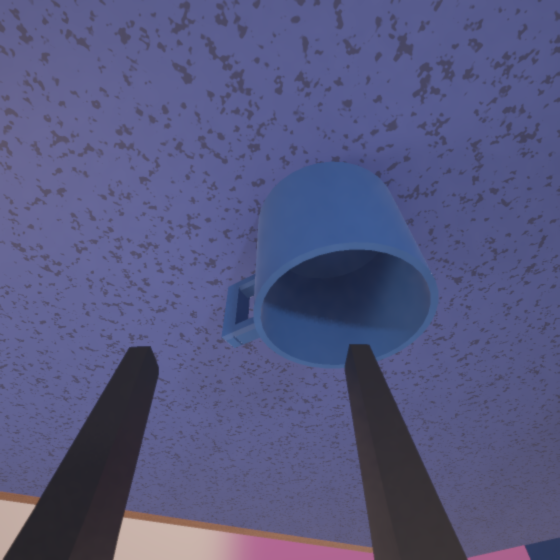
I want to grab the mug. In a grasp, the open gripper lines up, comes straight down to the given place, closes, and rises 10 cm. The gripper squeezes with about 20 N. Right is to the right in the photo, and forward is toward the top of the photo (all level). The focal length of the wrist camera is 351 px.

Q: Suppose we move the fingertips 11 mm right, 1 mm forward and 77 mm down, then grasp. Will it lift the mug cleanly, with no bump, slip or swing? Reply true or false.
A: true

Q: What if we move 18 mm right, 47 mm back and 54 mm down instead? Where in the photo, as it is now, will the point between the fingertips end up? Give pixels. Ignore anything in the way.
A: [289, 328]

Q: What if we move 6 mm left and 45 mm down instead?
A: [244, 281]

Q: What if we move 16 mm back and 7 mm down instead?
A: [253, 364]

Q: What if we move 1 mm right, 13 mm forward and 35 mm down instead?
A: [254, 273]

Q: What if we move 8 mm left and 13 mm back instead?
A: [233, 374]

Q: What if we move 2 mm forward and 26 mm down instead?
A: [252, 305]

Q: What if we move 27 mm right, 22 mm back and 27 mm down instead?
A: [309, 337]
